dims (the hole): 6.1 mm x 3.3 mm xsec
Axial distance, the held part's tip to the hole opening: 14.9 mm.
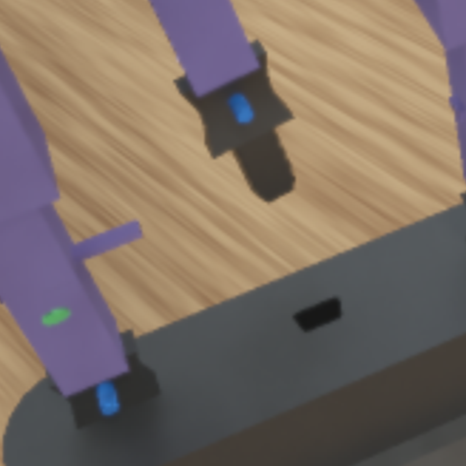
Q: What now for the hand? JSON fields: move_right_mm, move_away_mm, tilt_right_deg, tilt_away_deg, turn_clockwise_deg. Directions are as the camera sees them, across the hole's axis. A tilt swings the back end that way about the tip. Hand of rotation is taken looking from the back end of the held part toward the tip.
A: {"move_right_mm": 0.1, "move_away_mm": -8.0, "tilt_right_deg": 5, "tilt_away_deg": -11, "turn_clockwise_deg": 4}
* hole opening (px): (319,314)
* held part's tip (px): (278,192)
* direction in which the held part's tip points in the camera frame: [0.26, 0.78, 0.56]
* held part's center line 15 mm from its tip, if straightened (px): (251,108)
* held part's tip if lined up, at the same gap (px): (296,243)
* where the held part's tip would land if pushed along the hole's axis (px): (302,264)
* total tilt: 12 degrees
